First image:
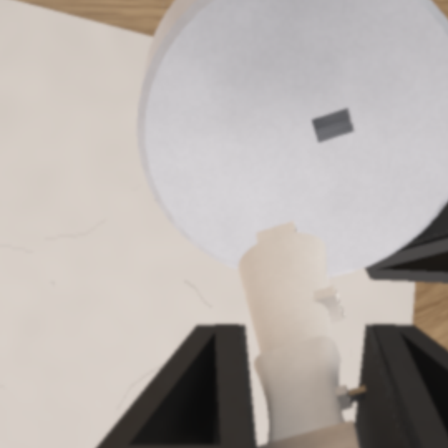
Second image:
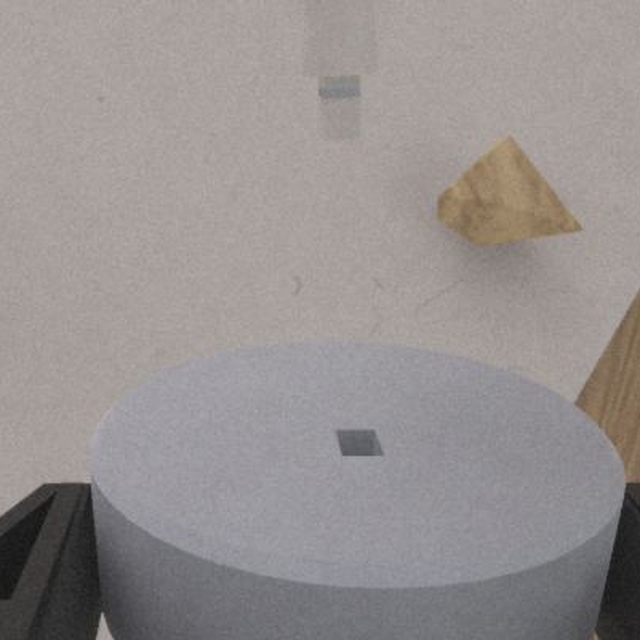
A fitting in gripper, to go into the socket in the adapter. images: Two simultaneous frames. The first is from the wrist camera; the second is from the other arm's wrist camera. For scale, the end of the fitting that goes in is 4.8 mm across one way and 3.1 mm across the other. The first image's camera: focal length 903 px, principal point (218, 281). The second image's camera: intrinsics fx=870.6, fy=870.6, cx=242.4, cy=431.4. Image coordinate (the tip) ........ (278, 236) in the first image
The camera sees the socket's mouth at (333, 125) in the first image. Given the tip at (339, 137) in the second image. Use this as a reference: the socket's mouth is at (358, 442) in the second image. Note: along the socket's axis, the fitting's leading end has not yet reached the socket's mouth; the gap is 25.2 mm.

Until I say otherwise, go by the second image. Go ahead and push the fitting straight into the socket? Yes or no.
No. Swing the fitting's rear end 4° right, pivoting on its tip. Move the fitting 3 mm right and 10 mm closer to the camera. Then push it straight in.
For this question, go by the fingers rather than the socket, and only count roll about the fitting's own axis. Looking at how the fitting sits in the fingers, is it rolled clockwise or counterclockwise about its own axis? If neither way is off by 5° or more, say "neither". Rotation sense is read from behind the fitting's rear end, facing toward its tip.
Counterclockwise
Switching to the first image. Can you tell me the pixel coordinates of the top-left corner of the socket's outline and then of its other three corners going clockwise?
(311, 119), (348, 107), (354, 131), (318, 143)
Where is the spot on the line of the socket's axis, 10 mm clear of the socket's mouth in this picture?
(343, 151)
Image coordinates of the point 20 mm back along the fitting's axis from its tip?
(293, 334)
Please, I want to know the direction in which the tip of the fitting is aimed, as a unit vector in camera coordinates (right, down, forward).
[-0.02, -0.55, 0.84]
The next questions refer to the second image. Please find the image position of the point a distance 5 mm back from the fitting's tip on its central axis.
(339, 76)
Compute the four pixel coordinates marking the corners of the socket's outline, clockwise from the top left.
(334, 429), (374, 429), (384, 455), (341, 456)
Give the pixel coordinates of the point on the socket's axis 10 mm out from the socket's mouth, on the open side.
(365, 337)
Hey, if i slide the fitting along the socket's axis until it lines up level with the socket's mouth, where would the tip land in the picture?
(328, 395)
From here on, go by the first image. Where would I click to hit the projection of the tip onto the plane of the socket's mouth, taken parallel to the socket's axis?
(264, 158)
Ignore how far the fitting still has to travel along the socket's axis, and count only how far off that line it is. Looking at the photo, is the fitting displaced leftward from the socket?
Yes
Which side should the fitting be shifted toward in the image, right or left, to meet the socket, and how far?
Right, 11 mm
